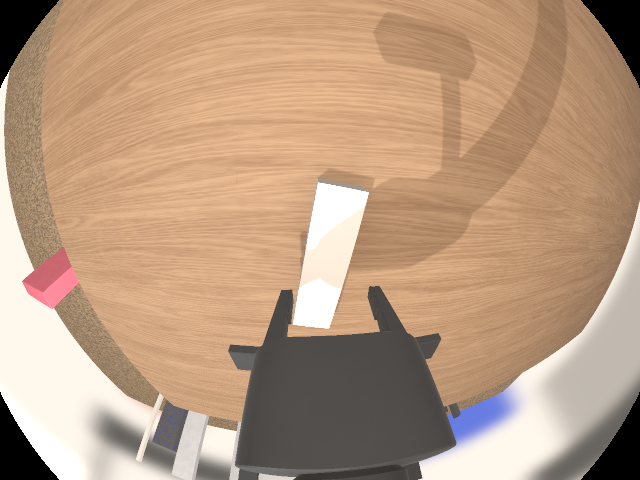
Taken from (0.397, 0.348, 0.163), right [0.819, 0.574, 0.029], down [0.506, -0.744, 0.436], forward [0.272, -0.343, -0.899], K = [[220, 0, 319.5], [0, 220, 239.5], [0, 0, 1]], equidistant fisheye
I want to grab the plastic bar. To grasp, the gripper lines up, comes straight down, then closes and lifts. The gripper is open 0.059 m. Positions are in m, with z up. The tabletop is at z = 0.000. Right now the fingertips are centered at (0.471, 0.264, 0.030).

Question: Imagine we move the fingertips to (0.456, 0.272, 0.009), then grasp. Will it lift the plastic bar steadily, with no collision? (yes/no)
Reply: yes

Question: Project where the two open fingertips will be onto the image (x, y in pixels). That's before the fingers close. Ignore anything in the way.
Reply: (283, 264) and (354, 261)
